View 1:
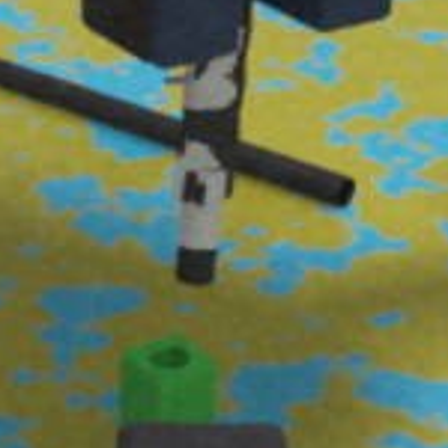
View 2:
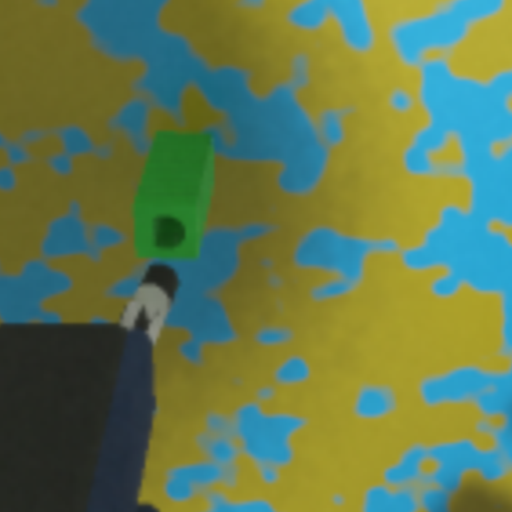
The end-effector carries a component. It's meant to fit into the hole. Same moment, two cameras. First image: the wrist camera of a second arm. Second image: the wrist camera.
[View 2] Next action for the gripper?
Swing the component's tail end 7.6° right and 6.5° farther from the camera, pivoting on its tip. Move the component 1 mm left and 2 mm farther from the camera. Then guide it straight in.

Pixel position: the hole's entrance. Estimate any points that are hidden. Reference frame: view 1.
(169, 356)

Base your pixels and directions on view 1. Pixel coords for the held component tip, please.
(194, 279)

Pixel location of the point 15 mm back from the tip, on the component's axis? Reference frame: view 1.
(210, 125)

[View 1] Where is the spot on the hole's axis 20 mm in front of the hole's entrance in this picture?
(176, 171)

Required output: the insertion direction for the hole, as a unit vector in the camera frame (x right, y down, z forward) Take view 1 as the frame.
[0.01, 0.84, 0.54]

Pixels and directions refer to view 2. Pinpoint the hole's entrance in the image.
(165, 232)

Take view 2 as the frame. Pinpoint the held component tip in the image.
(161, 279)

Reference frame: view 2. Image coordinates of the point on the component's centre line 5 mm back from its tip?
(145, 312)

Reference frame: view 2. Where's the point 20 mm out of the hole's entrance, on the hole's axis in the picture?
(125, 387)

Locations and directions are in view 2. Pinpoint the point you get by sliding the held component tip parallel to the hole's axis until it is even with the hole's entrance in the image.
(176, 219)

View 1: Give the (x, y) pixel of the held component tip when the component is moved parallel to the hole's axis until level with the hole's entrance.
(190, 357)
